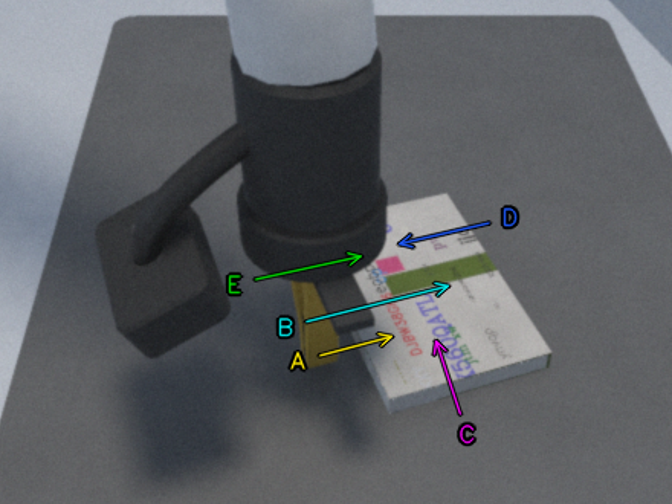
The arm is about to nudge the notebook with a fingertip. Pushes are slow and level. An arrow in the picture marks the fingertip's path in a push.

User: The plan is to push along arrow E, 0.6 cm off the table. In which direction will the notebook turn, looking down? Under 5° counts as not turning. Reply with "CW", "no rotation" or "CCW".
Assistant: CW
